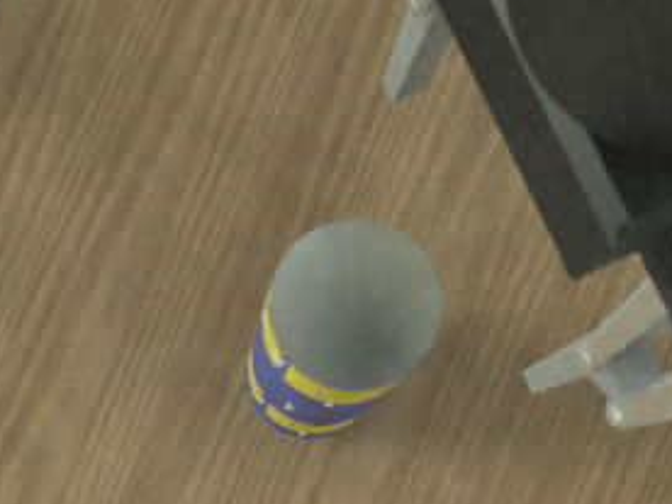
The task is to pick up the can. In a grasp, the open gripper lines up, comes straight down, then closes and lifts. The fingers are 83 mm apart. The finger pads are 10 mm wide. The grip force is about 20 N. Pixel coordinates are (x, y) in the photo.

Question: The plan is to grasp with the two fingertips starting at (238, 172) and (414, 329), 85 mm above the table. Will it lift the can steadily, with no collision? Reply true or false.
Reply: false
